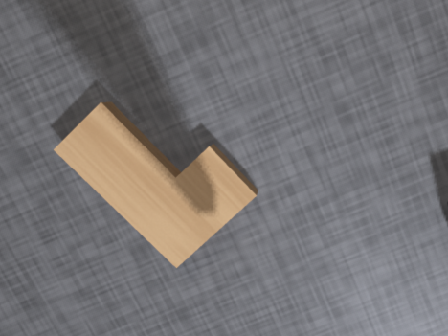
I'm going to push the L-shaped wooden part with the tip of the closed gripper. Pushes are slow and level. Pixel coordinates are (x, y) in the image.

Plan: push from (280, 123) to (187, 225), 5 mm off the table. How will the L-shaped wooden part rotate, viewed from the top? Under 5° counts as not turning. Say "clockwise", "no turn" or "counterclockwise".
clockwise
